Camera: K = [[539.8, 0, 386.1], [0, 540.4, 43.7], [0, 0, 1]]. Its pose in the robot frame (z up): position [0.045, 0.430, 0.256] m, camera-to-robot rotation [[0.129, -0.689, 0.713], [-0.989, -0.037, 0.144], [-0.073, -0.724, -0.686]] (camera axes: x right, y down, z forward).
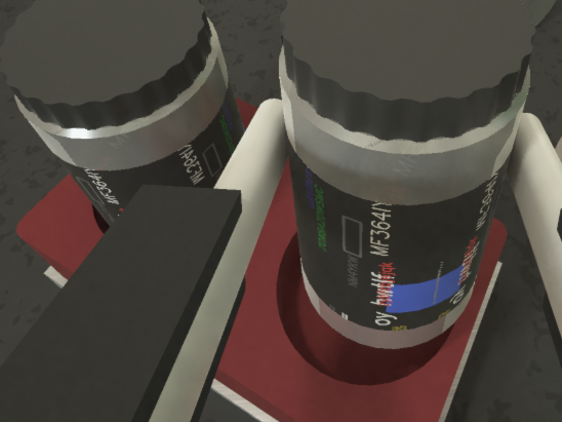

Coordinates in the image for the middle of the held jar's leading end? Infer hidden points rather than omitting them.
[389, 259]
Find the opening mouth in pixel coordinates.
[369, 278]
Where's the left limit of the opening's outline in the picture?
[277, 276]
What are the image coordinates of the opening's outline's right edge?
[460, 281]
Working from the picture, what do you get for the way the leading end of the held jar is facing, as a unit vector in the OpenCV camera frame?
[-0.04, 0.78, 0.63]
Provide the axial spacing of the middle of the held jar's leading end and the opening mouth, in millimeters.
12
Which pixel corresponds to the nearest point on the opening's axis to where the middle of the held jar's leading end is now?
[369, 266]
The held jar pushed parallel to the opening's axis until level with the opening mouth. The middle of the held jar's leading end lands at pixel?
[388, 272]
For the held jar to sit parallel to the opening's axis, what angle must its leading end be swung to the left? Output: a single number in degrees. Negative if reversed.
-0.7
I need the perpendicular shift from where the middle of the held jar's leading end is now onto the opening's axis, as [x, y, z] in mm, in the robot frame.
[-3.5, 7.0, 0.6]
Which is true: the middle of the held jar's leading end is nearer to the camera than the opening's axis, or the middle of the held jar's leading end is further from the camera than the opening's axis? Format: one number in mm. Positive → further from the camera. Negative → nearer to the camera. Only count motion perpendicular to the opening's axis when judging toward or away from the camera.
3
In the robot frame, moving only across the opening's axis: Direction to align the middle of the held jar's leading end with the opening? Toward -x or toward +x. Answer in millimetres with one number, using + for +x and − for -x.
-4
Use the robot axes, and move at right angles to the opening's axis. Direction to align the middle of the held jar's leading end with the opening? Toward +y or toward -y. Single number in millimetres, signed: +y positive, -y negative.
7
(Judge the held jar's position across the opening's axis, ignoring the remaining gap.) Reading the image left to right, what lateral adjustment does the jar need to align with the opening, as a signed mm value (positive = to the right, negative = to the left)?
-7 mm
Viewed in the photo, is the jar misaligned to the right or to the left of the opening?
Right
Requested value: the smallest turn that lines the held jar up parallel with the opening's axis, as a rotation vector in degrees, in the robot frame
[0, -8, -1]
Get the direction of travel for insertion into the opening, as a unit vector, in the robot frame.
[0.04, 0.10, -0.99]
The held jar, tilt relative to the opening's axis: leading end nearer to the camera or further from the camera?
Nearer
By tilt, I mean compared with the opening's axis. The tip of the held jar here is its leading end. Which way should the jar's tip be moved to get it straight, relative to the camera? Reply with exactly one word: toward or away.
away
